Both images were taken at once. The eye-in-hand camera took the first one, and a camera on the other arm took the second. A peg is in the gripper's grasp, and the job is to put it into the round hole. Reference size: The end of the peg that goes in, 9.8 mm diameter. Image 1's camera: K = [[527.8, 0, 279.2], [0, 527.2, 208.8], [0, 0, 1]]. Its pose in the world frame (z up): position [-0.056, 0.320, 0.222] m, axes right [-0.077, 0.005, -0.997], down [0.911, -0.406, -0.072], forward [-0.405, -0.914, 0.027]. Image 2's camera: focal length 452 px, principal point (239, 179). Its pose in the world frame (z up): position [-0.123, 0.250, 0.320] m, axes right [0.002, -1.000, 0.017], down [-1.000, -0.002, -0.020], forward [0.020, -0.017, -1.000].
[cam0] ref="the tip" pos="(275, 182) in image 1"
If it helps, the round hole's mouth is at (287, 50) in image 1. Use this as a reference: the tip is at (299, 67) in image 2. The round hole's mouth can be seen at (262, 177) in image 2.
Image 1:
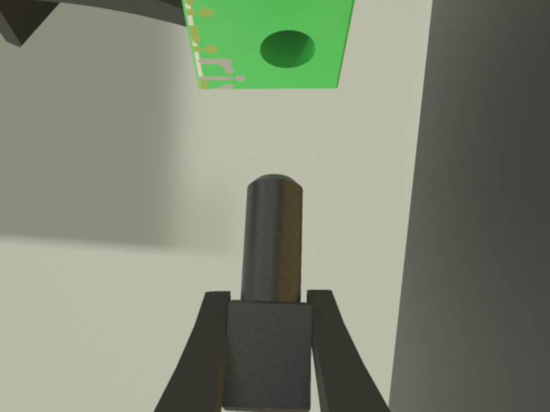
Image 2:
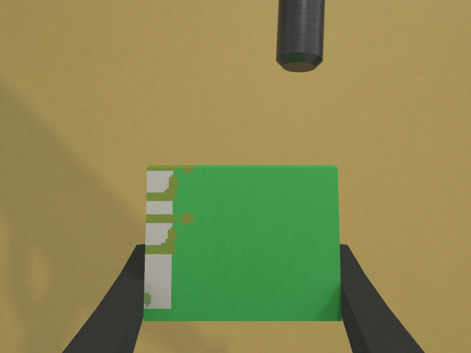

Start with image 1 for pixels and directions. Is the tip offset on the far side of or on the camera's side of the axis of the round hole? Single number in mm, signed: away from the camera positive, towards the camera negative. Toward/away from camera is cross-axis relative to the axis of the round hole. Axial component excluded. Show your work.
Image 1: tip at (275, 182), round hole at (287, 50)
Image 2: tip at (299, 67), round hole at (262, 177)
Let g be the gap along the axis, d the offset away from image 1's camera, and s the offset to the right in image 1
s ≈ -2.9 mm
In image 1 it looks 22.3 mm out along the axis: 0.76 g + 0.65 d + 0.01 s = 22.3
In image 2 it looks 7.8 mm across the axis (right is positive): 1.0 d - 0.09 s = 7.8
Solving: g = 22.9 mm, d = 7.5 mm
So: +7.5
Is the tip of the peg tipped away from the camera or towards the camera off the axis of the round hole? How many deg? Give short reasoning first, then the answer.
If it were straight, the peg would be seen about 63° from end-on
It's seen about 66° from end-on
Its rear end leans 66 - 63 = 3° away from the camera, so its tip points towards the camera
So: 3 deg towards
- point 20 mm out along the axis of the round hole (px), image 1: (291, 145)
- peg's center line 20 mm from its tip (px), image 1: (270, 293)
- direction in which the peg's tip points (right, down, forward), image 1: [0.03, -0.93, 0.36]
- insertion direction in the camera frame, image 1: [-0.02, -0.91, 0.41]
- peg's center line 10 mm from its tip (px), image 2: (300, 21)
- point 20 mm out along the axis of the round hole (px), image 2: (262, 85)
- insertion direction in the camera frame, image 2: [0.00, 0.99, -0.12]
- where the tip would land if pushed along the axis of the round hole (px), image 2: (300, 175)
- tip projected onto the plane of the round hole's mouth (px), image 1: (273, 76)
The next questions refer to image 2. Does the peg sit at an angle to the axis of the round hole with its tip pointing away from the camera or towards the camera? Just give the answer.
away
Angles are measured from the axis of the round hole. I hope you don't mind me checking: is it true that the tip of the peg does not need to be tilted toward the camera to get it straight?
No
